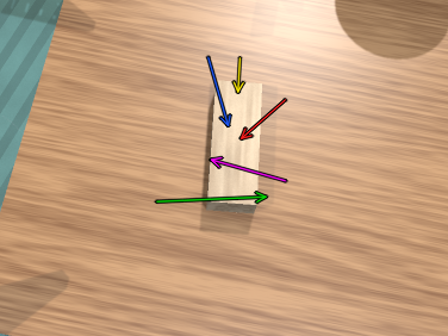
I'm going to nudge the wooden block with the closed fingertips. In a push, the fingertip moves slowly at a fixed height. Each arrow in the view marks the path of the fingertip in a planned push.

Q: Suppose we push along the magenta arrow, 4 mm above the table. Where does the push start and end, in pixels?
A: From (285, 180) to (211, 159)

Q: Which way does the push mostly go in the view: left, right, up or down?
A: left

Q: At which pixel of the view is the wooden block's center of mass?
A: (234, 145)

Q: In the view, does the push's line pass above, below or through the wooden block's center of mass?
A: Below it

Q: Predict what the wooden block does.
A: It slides, and turns clockwise by about 55° (seen from above).
